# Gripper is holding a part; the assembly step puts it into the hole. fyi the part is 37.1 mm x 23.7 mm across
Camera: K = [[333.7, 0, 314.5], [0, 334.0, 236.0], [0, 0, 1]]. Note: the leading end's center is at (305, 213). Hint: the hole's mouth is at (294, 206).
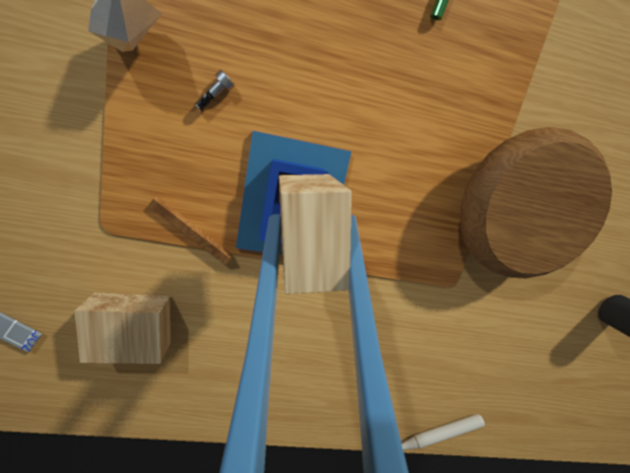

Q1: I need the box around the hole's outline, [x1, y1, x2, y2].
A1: [268, 171, 320, 240]

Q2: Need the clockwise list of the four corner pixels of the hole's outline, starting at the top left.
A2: (279, 171), (320, 179), (308, 240), (268, 233)

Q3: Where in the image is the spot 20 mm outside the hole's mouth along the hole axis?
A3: (296, 214)

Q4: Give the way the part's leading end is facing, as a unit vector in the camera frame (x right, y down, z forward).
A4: [-0.12, -0.29, 0.95]

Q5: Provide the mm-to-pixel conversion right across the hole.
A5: 1.7

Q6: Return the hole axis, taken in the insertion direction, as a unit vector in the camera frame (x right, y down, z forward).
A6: [-0.12, -0.29, 0.95]

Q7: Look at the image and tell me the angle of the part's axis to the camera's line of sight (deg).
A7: 14

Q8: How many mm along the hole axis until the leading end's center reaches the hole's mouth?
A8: Unclear when looking along the axis: roughly 24 to 45 mm. A look from the side would help.

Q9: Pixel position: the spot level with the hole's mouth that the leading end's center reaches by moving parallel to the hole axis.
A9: (299, 199)

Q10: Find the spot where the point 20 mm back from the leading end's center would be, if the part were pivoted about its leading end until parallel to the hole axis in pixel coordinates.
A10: (309, 223)

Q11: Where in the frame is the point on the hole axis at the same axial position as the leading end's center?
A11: (298, 222)

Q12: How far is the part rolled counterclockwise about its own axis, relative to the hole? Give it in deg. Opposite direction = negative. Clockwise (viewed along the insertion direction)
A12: +12

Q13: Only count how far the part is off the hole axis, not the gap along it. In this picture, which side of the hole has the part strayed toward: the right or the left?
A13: It has strayed toward the right.

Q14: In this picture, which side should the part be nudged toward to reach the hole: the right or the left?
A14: It should be nudged toward the left.

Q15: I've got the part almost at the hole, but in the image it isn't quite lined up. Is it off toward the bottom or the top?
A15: top

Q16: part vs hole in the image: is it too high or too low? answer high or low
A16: high

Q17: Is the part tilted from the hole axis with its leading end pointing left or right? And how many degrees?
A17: 0°
